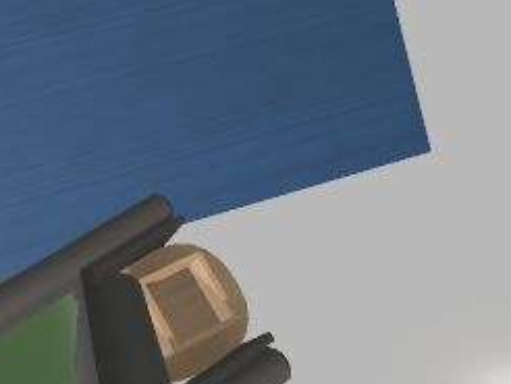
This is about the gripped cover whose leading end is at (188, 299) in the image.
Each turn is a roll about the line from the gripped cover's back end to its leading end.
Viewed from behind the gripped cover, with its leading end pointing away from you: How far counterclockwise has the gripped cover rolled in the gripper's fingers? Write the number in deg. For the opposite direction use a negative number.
6

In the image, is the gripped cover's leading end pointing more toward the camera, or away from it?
Toward

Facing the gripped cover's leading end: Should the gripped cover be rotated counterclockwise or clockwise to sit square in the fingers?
Counterclockwise

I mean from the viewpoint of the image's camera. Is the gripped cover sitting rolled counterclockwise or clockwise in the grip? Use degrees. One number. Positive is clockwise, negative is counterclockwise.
6

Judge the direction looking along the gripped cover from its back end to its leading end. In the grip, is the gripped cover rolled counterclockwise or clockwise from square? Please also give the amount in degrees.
6° counterclockwise
